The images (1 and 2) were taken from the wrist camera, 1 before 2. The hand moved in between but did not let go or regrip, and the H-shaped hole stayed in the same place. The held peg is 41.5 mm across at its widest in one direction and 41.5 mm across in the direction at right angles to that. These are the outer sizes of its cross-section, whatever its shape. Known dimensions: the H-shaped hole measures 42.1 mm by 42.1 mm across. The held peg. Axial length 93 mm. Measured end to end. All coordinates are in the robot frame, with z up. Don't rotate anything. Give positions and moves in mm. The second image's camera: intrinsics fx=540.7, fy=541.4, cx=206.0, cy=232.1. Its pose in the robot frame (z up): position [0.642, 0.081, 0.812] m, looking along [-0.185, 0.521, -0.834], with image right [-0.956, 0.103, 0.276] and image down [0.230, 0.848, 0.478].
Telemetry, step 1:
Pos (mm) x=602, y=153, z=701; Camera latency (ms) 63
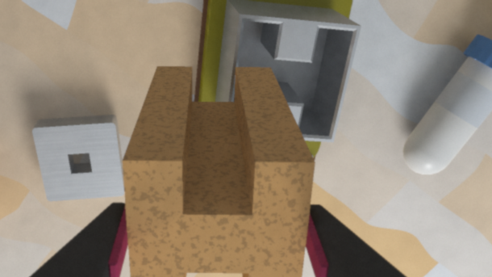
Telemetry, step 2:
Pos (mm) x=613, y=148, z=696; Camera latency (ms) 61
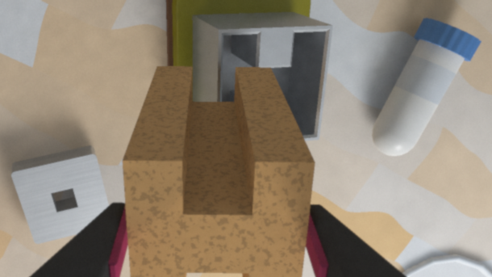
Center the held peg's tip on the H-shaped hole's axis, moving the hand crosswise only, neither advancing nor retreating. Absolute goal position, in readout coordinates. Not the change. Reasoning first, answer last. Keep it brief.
Now at x=613, y=148, z=696
Move by x=-28, y=-6, z=0
x: 613 - 28 = 585
y: 148 - 6 = 142
z: 696 + 0 = 696
So: x=585, y=142, z=696
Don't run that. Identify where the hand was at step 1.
x=602, y=153, z=701
